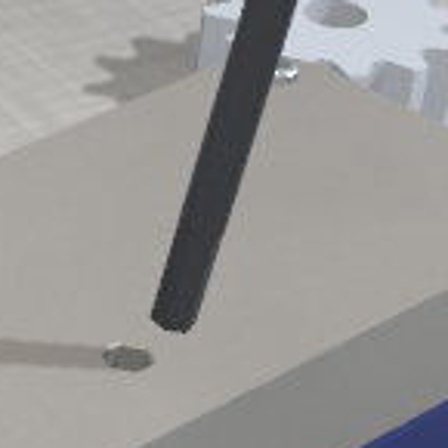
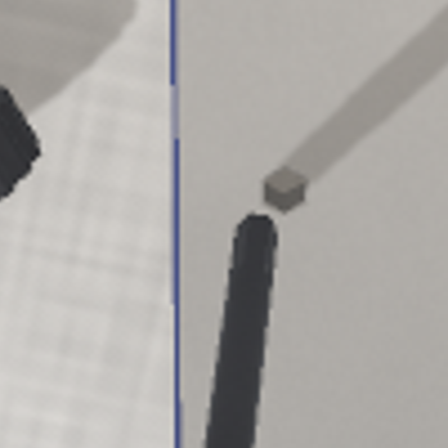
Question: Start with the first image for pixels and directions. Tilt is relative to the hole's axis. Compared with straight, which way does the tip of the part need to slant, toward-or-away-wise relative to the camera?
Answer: Away from the camera
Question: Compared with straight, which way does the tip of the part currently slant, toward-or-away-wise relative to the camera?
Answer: Toward the camera
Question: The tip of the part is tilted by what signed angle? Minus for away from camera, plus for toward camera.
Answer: +2°
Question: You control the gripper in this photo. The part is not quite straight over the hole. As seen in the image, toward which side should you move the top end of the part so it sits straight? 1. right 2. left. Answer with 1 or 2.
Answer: 2
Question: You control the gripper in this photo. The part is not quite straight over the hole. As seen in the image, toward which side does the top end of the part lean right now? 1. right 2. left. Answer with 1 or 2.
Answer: 1
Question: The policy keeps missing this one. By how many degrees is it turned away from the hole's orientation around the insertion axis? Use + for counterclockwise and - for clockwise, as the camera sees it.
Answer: 20°
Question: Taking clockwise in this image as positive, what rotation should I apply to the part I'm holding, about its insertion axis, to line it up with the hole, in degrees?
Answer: +20°
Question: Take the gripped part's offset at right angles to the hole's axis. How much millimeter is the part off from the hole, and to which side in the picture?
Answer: 3 mm to the right
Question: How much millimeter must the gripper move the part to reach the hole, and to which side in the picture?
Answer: 3 mm to the left
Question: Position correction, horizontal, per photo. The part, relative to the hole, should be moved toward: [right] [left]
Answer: Left
